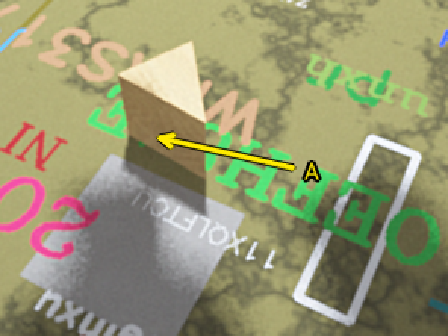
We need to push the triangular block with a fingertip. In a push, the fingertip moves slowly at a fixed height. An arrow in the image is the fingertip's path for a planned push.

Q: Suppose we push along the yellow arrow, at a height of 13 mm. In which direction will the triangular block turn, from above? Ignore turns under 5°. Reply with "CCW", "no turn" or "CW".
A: CW
